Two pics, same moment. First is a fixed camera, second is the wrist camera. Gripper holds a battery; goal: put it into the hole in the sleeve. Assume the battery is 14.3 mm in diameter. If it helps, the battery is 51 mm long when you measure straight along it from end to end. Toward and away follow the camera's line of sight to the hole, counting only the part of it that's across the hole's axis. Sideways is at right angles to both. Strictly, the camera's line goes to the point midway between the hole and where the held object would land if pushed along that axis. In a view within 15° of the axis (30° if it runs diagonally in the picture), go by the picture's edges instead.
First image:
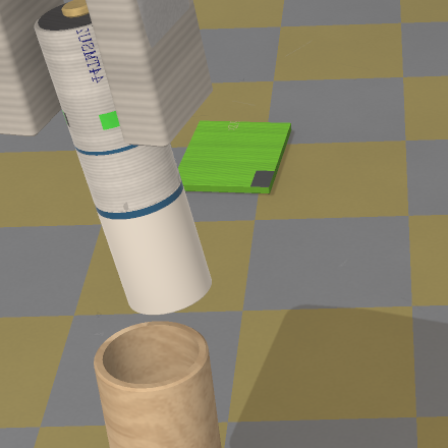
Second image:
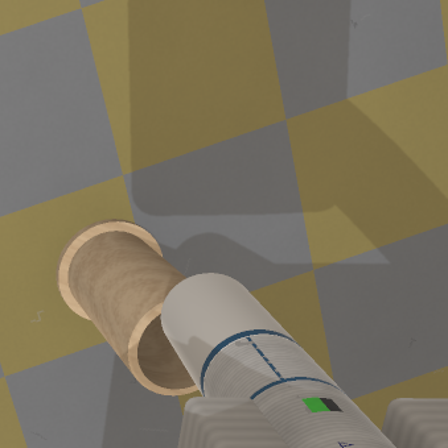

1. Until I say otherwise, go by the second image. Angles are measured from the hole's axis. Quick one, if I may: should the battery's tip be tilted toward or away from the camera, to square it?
Toward

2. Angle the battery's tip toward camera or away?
toward

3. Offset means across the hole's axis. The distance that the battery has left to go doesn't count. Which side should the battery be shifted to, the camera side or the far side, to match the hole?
The far side, 6.5 mm.

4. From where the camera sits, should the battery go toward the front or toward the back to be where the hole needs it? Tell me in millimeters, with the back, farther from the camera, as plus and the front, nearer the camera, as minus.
+6.5 mm

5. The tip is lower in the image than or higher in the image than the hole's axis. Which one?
Higher

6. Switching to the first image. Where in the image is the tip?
(170, 292)

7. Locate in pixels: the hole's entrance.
(151, 353)

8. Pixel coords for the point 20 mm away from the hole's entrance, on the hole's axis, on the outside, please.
(134, 252)

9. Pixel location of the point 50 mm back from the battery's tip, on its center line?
(80, 11)

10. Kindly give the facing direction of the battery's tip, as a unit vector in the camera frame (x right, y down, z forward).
[0.19, 0.84, 0.51]

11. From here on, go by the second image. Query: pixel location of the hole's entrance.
(182, 347)

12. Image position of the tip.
(206, 313)

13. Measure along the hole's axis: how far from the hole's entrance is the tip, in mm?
5.9 mm

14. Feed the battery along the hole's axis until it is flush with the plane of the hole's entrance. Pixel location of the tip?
(187, 297)

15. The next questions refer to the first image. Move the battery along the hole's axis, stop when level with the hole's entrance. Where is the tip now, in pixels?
(174, 320)
